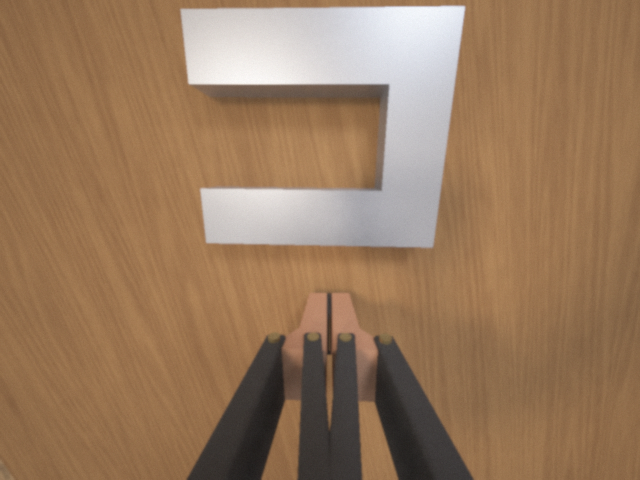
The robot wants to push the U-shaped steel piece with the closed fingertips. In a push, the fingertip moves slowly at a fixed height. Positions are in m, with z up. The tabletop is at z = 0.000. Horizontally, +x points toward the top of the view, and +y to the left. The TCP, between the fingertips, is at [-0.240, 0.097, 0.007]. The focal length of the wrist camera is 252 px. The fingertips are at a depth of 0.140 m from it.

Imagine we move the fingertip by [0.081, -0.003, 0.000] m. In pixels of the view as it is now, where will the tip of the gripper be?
[337, 160]

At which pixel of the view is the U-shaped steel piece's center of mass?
[334, 142]

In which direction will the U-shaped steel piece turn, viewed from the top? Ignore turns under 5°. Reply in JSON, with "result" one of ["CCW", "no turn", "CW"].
{"result": "no turn"}

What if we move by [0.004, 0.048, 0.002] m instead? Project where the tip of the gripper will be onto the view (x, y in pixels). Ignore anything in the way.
[243, 305]

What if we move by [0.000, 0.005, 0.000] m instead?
[319, 312]

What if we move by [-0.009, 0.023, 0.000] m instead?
[289, 326]

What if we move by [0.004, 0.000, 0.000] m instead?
[329, 306]
